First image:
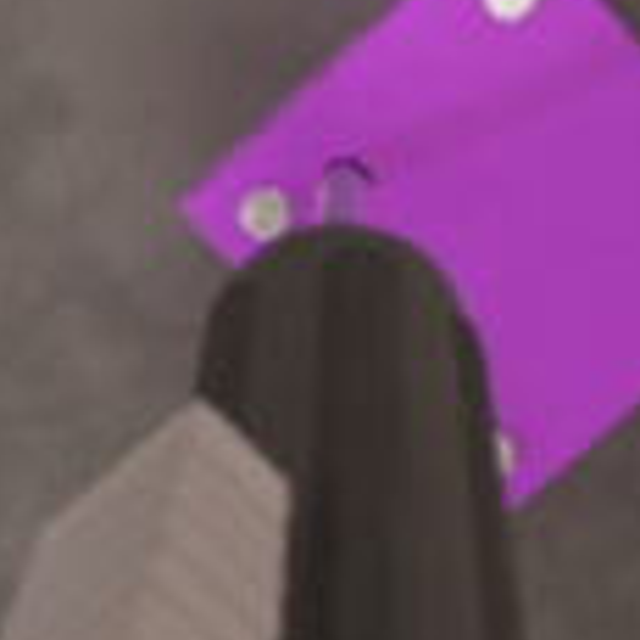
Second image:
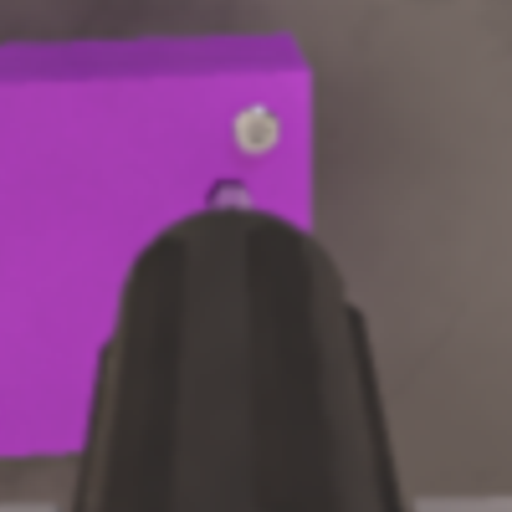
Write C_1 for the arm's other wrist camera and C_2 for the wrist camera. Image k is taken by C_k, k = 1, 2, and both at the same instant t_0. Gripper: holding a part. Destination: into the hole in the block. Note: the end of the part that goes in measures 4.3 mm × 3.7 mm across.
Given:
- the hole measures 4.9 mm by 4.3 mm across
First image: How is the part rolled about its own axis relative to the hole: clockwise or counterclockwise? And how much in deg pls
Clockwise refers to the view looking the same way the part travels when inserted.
Hard to tell from this view: somewhere between 20 degrees clockwise and 8 degrees counterclockwise. I'd look again from closer, or from another side.
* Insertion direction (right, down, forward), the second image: [-0.16, -0.50, 0.85]
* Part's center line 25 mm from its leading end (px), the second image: (232, 280)
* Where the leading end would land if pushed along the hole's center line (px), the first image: (343, 182)
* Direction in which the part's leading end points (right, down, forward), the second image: [-0.04, -0.42, 0.91]
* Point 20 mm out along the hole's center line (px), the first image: (340, 225)
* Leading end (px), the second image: (231, 203)
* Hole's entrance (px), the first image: (345, 181)
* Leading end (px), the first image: (343, 185)
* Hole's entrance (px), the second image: (228, 199)

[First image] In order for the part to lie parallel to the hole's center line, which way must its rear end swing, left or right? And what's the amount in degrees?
1 degree left

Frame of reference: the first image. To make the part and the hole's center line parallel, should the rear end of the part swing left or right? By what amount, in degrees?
1 degree left

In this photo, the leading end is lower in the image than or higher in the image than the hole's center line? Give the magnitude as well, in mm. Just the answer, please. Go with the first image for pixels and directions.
0 mm

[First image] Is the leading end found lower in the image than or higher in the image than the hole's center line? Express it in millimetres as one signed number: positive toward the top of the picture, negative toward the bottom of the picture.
0
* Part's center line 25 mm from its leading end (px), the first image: (340, 292)

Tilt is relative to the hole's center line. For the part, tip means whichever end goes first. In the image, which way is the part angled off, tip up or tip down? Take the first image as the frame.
Tip up

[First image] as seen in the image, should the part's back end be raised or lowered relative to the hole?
it should be raised.
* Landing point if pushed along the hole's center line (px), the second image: (229, 197)
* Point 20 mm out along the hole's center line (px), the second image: (256, 277)
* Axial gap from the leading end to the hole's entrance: 2 mm
